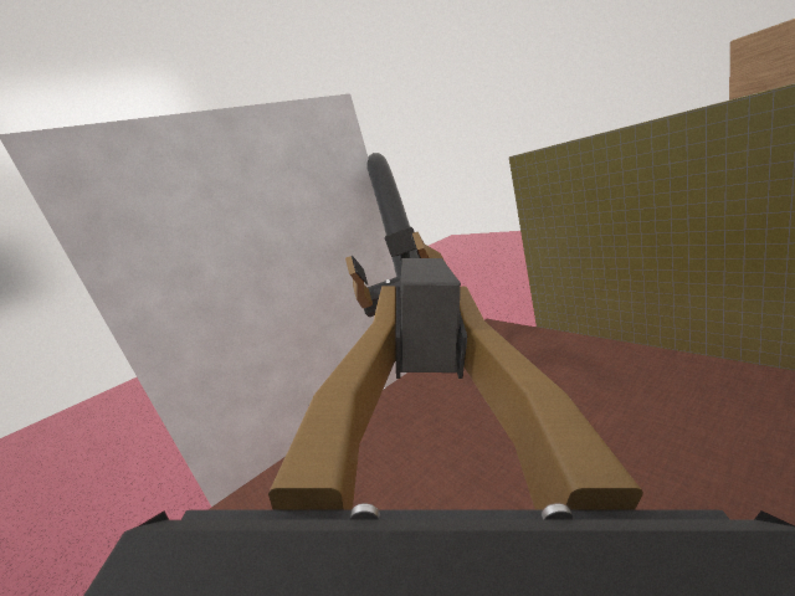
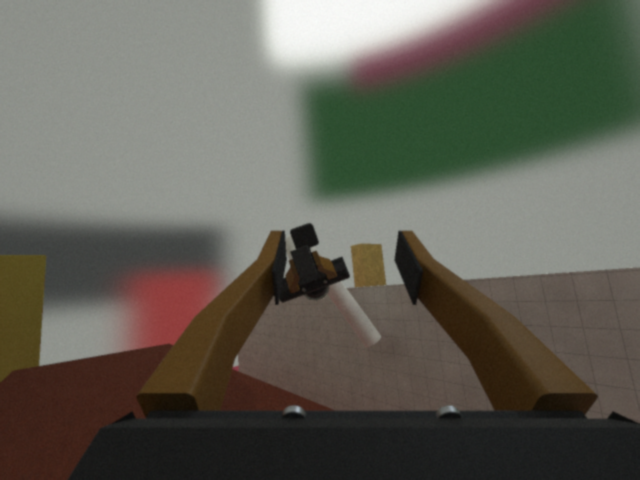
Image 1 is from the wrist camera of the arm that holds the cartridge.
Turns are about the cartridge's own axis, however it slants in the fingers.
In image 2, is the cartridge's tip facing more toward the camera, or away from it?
Toward
